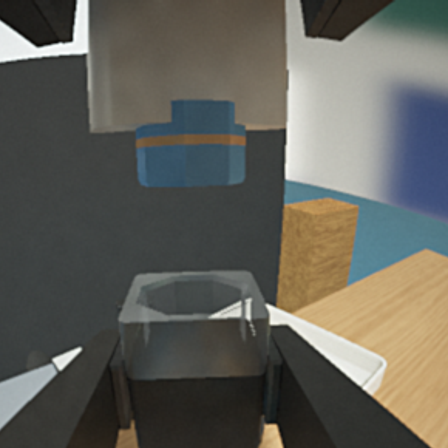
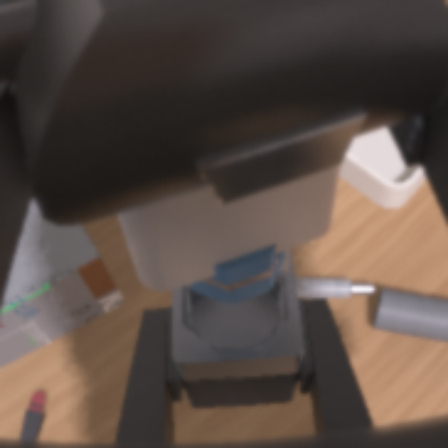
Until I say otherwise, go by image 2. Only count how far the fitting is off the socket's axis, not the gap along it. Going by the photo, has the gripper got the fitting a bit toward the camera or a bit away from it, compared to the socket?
A bit toward the camera, 1.7 mm.
